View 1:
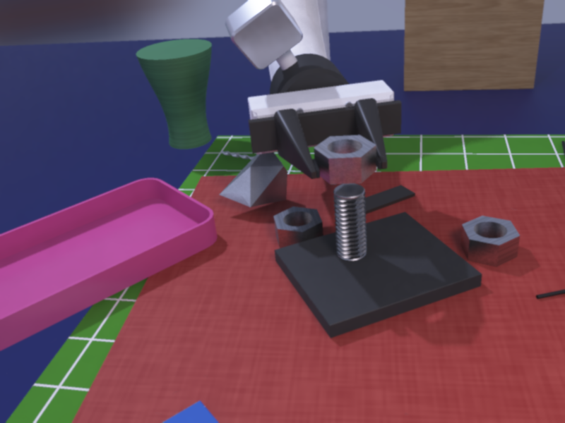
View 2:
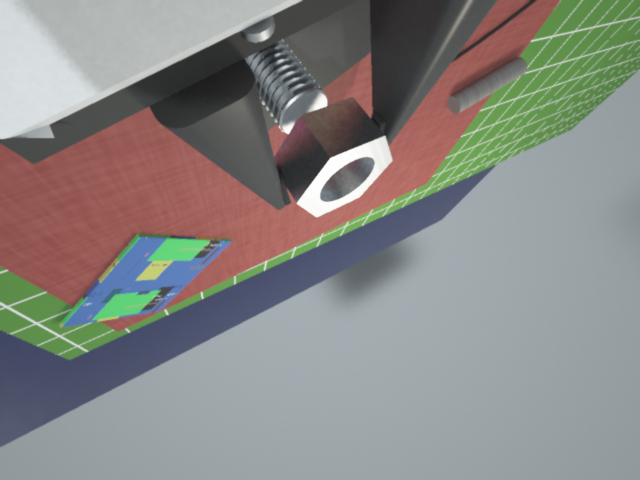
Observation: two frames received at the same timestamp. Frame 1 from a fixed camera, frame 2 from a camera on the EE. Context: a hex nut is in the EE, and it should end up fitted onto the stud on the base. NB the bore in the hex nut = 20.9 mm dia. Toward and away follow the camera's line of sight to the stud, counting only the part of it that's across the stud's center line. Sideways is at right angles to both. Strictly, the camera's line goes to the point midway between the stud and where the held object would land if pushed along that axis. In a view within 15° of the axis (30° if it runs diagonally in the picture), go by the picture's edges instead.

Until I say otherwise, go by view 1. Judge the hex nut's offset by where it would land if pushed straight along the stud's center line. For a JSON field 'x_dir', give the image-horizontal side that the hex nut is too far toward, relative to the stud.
left

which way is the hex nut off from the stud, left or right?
left

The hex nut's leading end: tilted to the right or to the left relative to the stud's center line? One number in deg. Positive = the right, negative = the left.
0

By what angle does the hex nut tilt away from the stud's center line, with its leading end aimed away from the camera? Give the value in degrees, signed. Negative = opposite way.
0
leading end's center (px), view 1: (345,171)
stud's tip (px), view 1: (349,189)
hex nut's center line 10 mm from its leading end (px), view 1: (345,157)
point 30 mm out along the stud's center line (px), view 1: (347,145)
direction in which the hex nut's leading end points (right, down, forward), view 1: [0.09, 0.86, 0.50]
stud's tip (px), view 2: (304,114)
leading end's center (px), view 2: (319,142)
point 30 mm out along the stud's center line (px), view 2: (352,178)
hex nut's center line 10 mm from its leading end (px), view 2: (335,164)
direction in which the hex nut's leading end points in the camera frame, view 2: [-0.52, -0.80, 0.31]
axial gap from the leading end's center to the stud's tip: 12.7 mm
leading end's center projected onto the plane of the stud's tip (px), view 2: (300,116)
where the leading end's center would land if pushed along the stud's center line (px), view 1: (346,190)
